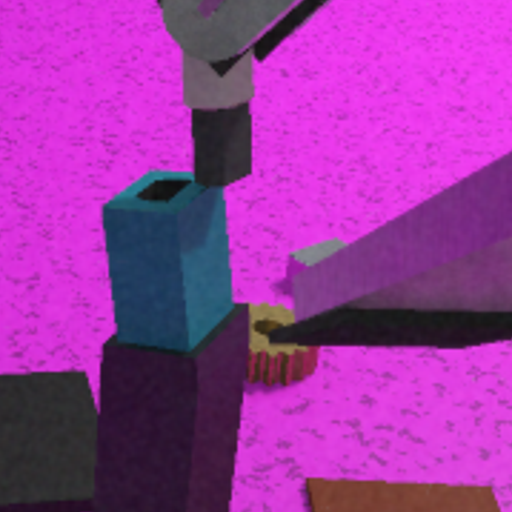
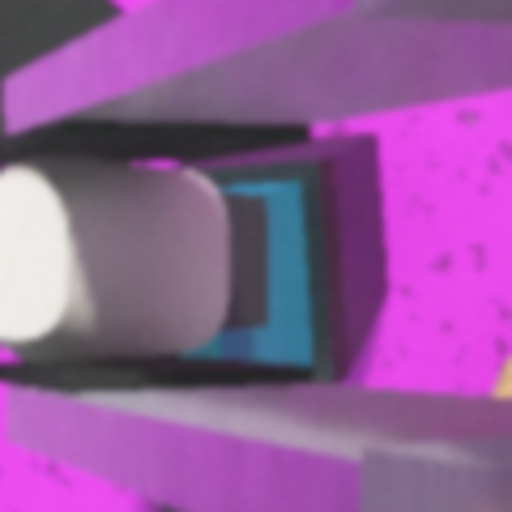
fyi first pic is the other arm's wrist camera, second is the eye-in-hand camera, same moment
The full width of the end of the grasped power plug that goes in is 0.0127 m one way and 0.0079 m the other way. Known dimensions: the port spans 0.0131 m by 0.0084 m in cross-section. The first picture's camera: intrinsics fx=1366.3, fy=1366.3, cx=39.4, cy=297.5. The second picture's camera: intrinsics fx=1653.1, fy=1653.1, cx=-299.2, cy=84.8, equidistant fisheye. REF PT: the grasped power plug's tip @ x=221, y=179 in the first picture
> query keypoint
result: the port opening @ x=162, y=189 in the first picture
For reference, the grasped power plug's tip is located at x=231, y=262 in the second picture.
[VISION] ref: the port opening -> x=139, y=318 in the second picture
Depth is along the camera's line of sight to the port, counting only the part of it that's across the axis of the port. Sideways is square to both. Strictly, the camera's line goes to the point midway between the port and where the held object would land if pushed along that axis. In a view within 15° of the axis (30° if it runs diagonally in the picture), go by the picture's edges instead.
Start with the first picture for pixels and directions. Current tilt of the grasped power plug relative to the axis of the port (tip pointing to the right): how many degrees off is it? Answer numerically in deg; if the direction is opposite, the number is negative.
-3

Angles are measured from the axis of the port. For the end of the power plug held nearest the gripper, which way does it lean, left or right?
right

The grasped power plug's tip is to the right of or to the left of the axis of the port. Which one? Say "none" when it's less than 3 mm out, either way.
right

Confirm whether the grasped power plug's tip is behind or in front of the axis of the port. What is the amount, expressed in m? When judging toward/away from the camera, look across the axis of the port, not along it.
0.0002 m in front

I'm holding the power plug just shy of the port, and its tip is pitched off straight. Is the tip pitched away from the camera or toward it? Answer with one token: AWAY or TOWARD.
TOWARD

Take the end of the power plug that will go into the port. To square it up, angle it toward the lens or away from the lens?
Away from the lens
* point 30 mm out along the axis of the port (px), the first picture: x=148, y=47
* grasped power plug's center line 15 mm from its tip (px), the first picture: x=219, y=107
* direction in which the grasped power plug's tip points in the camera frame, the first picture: [0.07, 0.95, 0.31]
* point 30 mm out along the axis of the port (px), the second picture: x=4, y=370
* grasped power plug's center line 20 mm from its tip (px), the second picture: x=153, y=261
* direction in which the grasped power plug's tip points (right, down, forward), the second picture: [0.62, 0.10, 0.78]
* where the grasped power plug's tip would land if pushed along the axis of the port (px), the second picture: x=234, y=261
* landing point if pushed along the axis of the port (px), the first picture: x=221, y=183
